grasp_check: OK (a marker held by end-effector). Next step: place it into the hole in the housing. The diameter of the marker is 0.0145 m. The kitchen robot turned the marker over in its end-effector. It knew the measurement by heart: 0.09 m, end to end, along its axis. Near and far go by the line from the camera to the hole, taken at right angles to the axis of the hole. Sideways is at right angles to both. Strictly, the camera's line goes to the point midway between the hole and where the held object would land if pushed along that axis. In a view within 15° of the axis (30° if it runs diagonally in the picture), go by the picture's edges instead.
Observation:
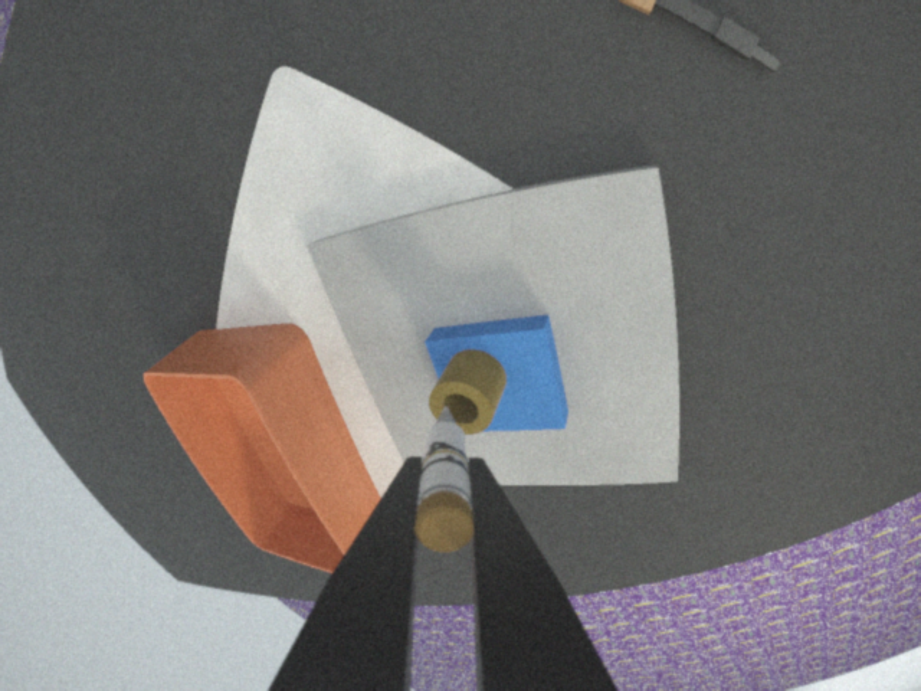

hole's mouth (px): (460, 409)
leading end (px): (445, 408)
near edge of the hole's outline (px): (466, 396)
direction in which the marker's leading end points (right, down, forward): [-0.03, -0.21, 0.98]
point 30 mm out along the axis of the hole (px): (436, 455)
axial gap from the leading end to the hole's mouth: 6.7 mm
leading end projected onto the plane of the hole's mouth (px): (450, 398)

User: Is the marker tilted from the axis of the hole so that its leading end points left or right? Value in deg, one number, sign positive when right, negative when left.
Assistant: -10

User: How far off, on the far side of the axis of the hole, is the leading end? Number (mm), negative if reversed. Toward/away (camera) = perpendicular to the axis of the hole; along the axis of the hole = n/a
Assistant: -3.2

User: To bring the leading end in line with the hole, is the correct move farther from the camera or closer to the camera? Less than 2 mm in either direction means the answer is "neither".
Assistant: farther

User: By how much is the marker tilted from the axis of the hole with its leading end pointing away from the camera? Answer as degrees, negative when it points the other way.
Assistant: 27
